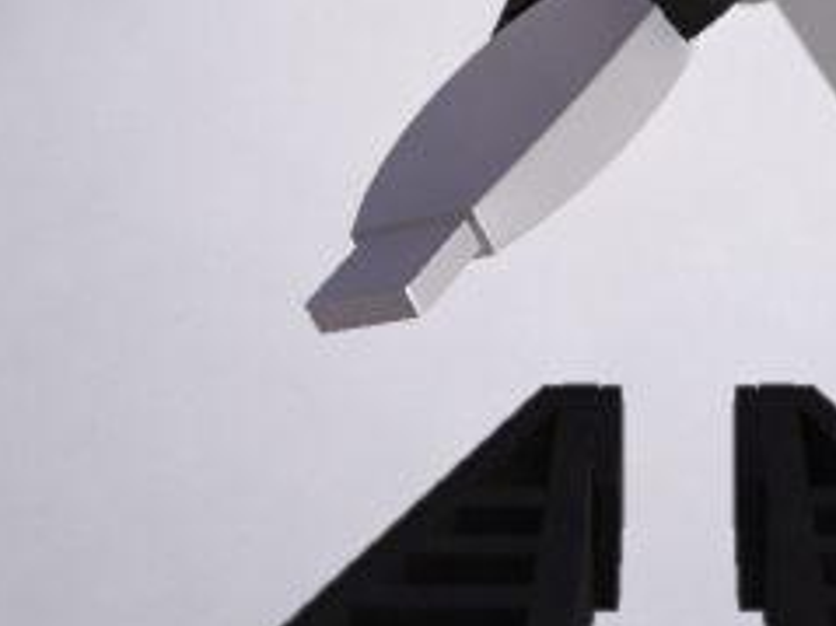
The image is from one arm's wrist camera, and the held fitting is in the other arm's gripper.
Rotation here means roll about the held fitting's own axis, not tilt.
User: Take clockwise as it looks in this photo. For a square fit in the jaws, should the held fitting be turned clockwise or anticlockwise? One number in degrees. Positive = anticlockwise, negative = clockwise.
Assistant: 19.4
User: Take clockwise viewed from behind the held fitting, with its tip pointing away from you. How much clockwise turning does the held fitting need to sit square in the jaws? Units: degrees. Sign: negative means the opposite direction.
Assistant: 19.4
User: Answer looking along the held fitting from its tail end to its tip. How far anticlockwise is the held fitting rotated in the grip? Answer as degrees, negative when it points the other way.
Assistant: 19.4
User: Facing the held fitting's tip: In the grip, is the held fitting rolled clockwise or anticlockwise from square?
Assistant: Clockwise
